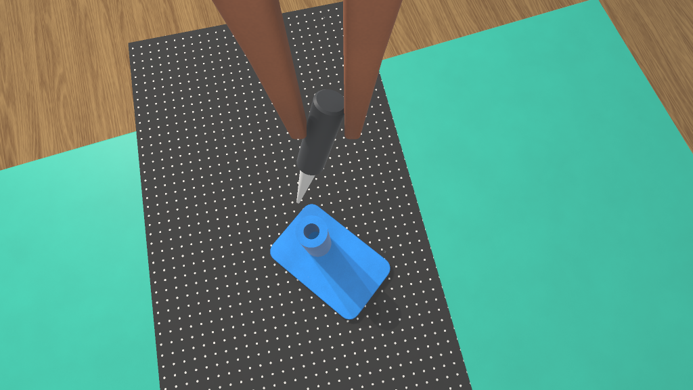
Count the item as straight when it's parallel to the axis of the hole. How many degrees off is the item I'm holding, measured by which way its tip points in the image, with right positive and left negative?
-15°
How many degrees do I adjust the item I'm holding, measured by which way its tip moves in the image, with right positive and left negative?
15°
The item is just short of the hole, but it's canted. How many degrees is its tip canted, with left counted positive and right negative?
+15°
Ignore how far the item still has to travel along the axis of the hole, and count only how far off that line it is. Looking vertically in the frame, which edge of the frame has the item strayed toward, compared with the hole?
The top edge
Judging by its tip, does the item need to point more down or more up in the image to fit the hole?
up
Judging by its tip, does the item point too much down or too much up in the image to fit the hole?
down
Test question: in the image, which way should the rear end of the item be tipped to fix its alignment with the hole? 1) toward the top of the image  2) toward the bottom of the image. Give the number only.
2
